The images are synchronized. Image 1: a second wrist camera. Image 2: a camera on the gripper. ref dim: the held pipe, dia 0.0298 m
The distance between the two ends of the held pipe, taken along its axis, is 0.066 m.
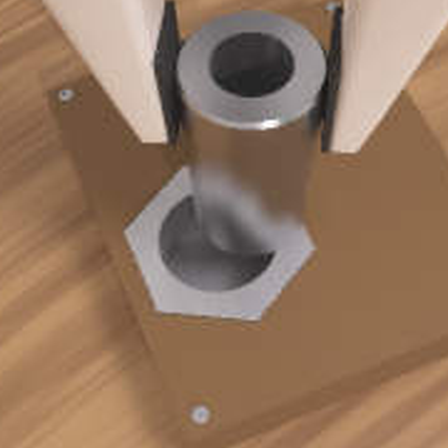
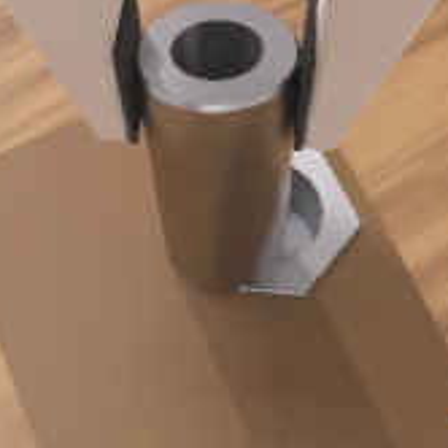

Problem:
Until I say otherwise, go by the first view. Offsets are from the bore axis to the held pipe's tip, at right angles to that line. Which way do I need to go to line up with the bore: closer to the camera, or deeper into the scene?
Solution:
Closer to the camera.
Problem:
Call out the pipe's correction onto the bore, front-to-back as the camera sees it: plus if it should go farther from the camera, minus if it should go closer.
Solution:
-8.2 mm
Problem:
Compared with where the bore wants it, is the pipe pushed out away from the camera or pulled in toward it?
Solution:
Pushed out
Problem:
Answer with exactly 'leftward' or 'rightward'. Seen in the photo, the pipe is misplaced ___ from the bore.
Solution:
rightward
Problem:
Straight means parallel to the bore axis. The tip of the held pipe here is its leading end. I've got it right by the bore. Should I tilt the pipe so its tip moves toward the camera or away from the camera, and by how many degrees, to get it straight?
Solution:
Tip toward the camera, 4°
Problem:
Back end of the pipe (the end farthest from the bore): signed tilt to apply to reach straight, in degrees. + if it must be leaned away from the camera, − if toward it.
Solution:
4°
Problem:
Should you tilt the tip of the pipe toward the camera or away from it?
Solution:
toward
